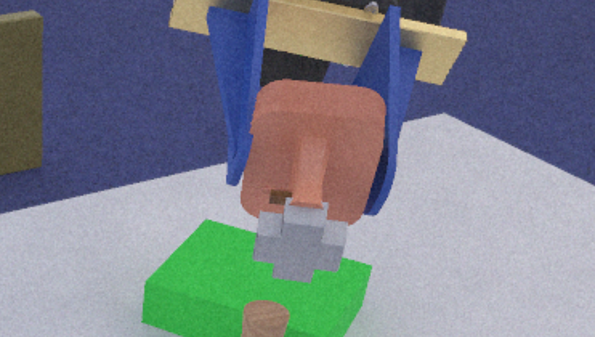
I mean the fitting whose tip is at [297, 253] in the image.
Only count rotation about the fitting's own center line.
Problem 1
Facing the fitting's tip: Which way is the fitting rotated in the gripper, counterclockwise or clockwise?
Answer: Counterclockwise
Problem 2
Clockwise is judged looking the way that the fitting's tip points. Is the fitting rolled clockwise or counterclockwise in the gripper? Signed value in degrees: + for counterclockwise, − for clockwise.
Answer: -10.5
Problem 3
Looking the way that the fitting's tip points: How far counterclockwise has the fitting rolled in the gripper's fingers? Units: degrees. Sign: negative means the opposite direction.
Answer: -10.5
